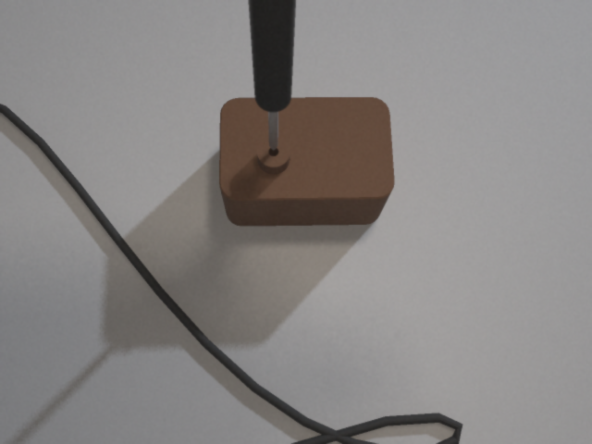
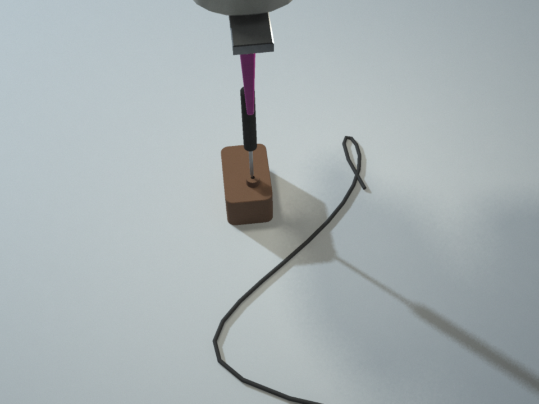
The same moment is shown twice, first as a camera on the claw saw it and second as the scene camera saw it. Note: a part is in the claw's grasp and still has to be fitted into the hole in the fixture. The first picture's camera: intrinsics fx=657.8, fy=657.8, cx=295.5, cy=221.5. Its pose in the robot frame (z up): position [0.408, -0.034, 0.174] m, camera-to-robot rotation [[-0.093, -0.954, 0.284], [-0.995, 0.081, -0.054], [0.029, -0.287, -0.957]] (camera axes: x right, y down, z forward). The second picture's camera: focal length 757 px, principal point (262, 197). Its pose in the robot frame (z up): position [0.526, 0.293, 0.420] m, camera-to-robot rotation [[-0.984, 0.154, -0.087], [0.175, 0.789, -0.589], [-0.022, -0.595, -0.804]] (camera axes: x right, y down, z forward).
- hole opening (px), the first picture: (273, 151)
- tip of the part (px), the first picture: (273, 149)
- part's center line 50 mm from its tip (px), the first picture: (272, 62)
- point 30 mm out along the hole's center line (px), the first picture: (273, 105)
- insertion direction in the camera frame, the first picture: [-0.03, 0.29, 0.96]
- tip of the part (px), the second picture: (252, 177)
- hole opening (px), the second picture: (252, 177)
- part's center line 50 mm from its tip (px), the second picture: (249, 130)
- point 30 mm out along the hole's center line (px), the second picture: (251, 150)
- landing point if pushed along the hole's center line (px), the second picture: (252, 177)
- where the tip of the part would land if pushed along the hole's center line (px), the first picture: (273, 150)

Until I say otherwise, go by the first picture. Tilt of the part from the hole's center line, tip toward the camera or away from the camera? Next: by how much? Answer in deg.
0.0°

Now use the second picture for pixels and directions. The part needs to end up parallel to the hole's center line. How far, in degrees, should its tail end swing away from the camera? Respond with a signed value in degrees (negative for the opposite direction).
0.0

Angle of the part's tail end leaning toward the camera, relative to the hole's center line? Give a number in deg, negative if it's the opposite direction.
0.0
